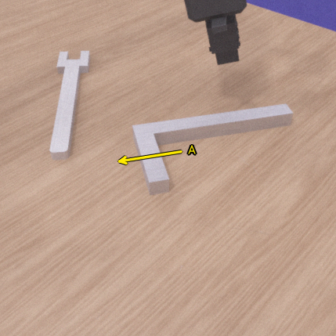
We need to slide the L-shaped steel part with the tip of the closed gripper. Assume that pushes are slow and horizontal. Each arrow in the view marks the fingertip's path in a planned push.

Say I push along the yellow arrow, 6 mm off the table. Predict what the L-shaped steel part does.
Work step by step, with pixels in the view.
The push goes from [181, 151] to [119, 161].
In the view, it goes mostly left.
The center of mass is at [197, 135].
The push's line passes below the center of mass.
Pushing left, below the center of mass, turns it clockwise.
Answer: It slides, and turns clockwise by about 10° (seen from above).
